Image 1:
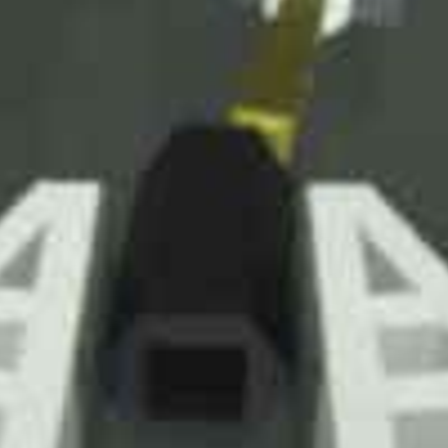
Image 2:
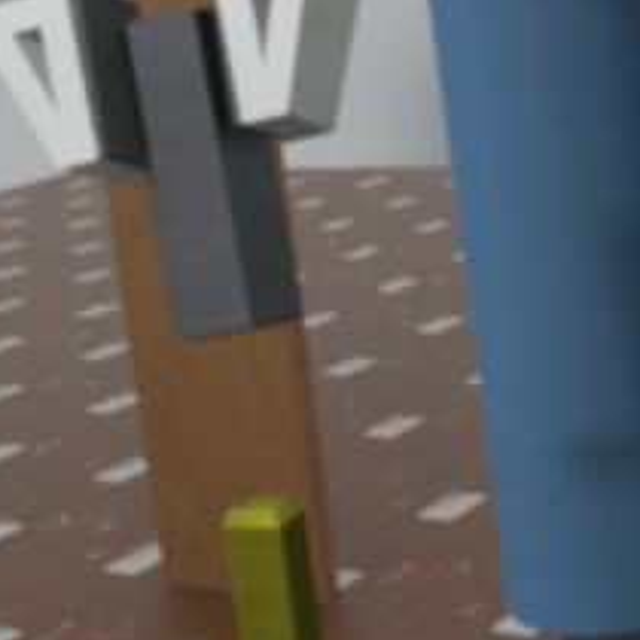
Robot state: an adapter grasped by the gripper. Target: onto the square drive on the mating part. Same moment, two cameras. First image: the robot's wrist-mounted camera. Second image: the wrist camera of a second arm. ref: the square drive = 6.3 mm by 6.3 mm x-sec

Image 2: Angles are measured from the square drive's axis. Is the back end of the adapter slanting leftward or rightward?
It slants leftward.
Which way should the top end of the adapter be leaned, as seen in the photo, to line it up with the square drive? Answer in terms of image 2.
Right
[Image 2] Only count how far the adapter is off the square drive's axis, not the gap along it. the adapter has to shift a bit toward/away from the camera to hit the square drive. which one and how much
away, 3.7 mm
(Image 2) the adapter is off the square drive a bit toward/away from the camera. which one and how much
toward, 3.7 mm
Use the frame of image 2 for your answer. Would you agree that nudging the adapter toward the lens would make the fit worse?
Yes
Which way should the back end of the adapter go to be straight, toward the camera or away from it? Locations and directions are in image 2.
Toward the camera, by 9°.
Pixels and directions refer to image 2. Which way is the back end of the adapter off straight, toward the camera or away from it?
Away from the camera, by 9°.
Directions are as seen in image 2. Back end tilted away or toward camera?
away
